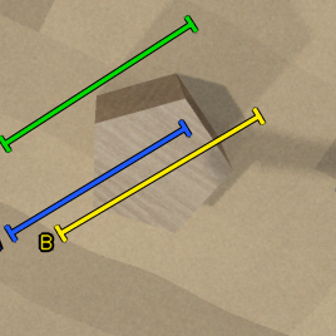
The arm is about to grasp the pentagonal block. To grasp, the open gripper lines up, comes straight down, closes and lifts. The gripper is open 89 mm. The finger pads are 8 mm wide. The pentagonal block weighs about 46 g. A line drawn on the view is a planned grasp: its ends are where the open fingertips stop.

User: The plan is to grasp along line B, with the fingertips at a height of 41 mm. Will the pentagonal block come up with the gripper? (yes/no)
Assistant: no
